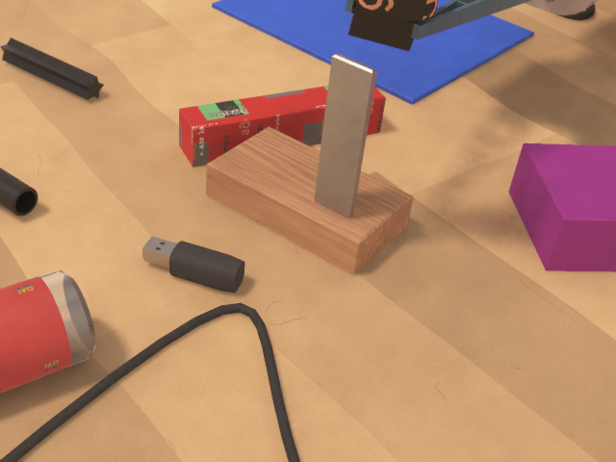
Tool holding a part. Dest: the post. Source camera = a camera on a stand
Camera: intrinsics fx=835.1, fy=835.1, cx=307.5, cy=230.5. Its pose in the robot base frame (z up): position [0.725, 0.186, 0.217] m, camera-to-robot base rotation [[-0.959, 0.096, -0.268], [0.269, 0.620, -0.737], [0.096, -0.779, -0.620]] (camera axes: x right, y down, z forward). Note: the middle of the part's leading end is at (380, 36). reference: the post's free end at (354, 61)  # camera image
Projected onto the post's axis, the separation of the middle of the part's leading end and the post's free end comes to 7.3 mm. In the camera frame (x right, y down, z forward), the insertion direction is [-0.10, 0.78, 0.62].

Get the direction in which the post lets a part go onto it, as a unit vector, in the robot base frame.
[0.00, 0.00, -1.00]

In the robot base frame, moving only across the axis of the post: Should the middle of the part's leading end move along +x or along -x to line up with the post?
+x

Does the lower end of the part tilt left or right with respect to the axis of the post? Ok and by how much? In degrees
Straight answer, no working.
left, 6.6°

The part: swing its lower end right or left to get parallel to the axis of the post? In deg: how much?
right, 6.6°

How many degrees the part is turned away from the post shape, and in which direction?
27.3° counterclockwise

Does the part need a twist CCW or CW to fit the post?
It needs a 27.3° twist CW.

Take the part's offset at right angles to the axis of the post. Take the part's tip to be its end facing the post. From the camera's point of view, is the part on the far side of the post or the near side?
The far side

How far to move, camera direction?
7 mm toward the camera.

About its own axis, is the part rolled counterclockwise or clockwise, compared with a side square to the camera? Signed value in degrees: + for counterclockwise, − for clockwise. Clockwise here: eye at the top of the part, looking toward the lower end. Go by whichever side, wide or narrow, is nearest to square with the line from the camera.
+3.6

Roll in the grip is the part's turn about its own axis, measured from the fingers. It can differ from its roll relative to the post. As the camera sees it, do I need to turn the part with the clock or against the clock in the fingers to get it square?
with

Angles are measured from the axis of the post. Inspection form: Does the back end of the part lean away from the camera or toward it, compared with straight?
The back end leans 15.0° toward the camera.

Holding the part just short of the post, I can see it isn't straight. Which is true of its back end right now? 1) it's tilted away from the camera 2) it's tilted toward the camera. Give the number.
2

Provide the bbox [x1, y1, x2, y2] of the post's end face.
[335, 53, 374, 70]

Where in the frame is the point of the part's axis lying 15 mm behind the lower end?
(390, 2)

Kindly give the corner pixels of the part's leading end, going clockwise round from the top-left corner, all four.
(351, 21), (412, 37), (409, 52), (347, 35)

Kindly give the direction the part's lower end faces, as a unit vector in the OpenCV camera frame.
[-0.17, 0.57, 0.80]

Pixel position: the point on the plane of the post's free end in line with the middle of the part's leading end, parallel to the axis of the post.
(377, 55)
